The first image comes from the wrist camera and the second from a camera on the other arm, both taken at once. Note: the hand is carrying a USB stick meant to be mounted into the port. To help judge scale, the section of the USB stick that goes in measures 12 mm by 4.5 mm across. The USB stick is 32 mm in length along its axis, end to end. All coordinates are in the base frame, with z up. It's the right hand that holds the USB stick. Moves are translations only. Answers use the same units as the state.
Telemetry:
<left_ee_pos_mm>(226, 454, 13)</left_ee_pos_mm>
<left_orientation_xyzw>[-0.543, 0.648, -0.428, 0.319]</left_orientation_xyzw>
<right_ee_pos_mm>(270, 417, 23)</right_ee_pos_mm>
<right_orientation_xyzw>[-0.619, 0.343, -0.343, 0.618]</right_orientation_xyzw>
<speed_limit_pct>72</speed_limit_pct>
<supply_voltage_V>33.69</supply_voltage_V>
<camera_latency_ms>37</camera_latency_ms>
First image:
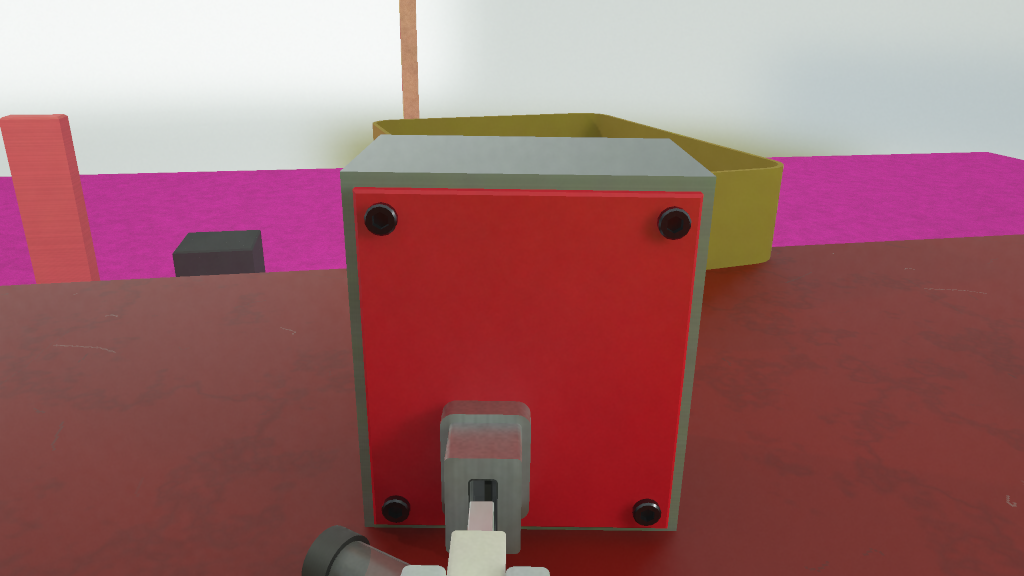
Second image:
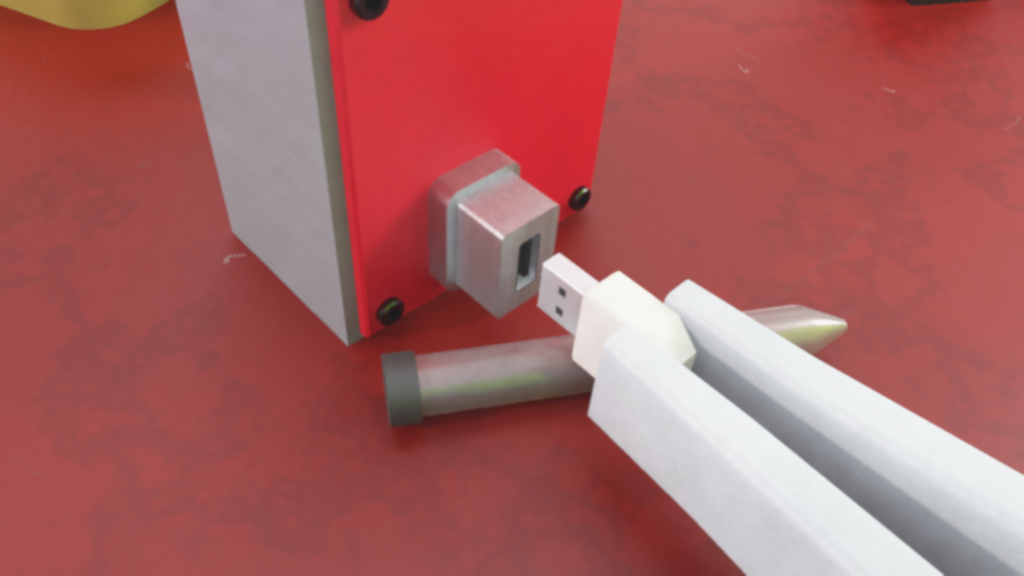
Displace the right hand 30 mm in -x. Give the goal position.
(240, 417, 23)
